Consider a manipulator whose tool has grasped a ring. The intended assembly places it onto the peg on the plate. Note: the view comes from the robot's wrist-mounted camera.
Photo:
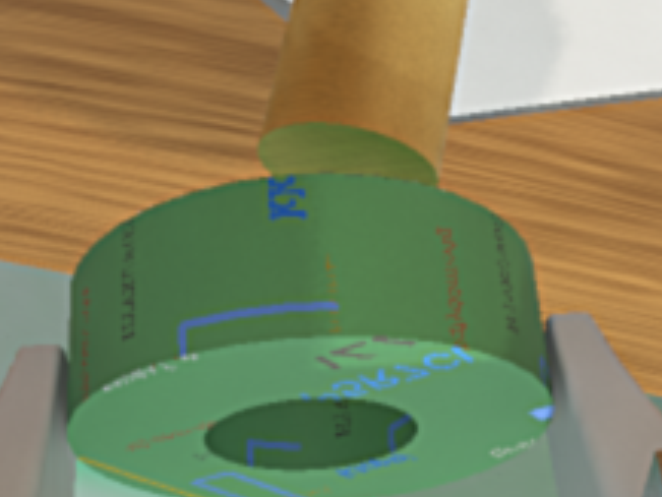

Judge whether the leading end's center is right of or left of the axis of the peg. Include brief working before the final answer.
Leading end at (302, 294), peg at (347, 167)
Gap along the axis ≈ 17.4 mm
Pushed straight on, it lands at (331, 157)
Its miss has a component of 17.7 px left
Scale that way ≈ 8.5 px/mm
Offset = 17.7 / 8.5 = 2.1 mm
So: Left
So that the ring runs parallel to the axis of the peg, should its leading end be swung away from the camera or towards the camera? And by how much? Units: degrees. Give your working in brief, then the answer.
If it were straight, the ring would be seen about 71° from end-on
It's seen about 64° from end-on
Its back end leans 71 - 64 = 7° towards the camera, so its leading end points away from the camera
So: 7° towards
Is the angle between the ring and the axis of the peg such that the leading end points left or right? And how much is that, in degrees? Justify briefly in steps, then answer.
Leading end at (302, 294)
10 mm back along its center line: (307, 376)
If it were straight, that would be at (284, 378)
The difference has a component of 22.0 px right
At about 9.14 px/mm, that's 22.0 / 9.14 = 2.4 mm
Its back end leans asin(2.4 / 10) = 14° that way, so its leading end points left
So: 14° left
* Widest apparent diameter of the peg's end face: 184 px
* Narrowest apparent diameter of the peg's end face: 78 px
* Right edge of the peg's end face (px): (437, 187)
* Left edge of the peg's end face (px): (257, 149)
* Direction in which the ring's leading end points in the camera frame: [-0.04, -0.93, 0.37]
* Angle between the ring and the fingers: 19°
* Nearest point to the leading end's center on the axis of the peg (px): (319, 303)
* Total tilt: 16°
